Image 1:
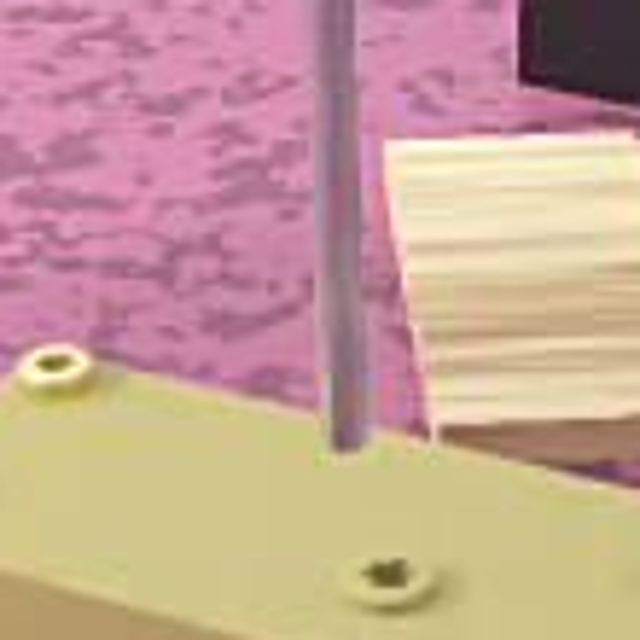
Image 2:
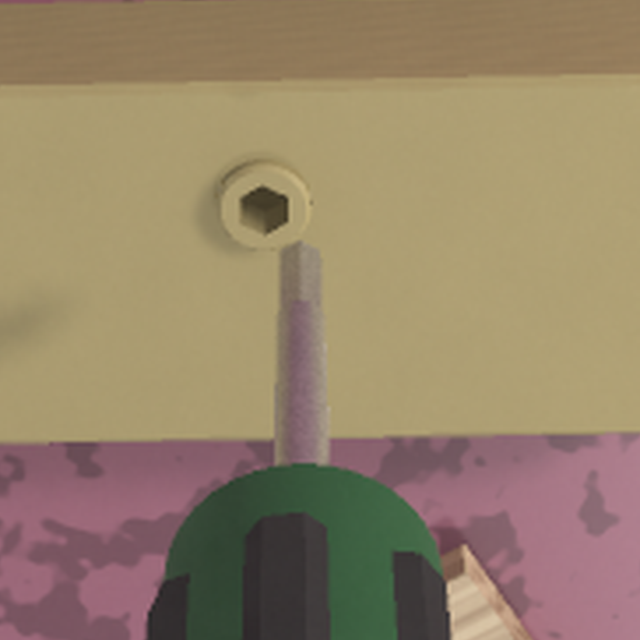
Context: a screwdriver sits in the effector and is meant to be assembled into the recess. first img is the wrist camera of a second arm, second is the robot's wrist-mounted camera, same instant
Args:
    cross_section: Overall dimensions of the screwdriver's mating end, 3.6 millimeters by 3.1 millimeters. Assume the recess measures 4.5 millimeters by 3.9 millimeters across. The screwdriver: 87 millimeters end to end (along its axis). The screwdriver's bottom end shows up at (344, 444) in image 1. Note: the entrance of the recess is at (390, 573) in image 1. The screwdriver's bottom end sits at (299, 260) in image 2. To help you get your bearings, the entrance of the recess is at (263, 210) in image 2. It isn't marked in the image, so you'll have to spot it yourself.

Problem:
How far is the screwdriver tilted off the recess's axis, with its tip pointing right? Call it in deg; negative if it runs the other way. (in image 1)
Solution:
1.2
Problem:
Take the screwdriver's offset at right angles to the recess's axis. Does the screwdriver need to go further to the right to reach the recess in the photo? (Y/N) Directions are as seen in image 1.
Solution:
Y
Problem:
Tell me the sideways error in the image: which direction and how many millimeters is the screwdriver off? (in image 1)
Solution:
Left, 3 mm
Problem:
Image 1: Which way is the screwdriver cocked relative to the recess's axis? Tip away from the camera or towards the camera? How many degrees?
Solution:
Away, 0.9°
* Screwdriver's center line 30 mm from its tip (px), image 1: (331, 83)
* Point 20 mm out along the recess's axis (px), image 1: (388, 346)
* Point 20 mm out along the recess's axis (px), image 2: (258, 333)
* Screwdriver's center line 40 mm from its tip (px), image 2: (302, 545)
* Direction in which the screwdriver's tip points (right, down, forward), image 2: [0.00, -0.50, 0.87]
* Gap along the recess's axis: 12 mm
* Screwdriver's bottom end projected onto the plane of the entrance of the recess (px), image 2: (300, 191)
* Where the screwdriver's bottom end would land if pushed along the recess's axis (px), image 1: (346, 574)
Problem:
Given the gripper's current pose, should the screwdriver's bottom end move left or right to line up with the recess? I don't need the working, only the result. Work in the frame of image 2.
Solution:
Left
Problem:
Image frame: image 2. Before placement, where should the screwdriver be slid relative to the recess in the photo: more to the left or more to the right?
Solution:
It should be slid more to the left.
